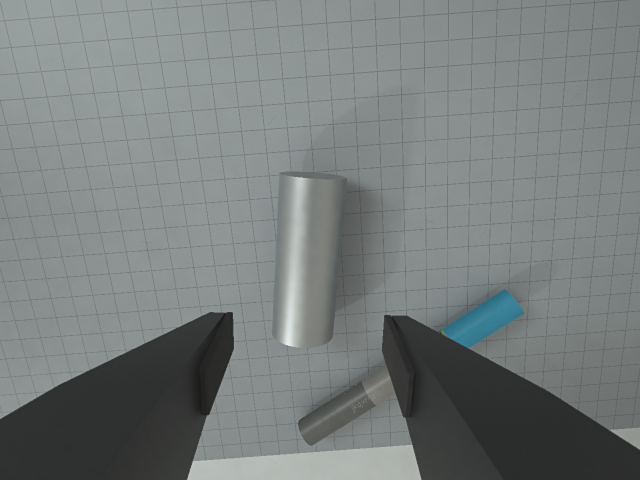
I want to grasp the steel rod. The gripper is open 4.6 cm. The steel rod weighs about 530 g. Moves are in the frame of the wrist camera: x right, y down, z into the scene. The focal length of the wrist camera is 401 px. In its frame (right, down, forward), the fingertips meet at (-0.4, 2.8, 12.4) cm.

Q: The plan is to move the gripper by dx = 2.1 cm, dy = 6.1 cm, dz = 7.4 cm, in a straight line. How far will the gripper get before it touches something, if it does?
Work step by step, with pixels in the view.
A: Path of the gripper's tip: (308, 331) to (355, 420)
Height above the table: 9.6 cm to 4.0 cm
Nothing is in the way.
Answer: All the way
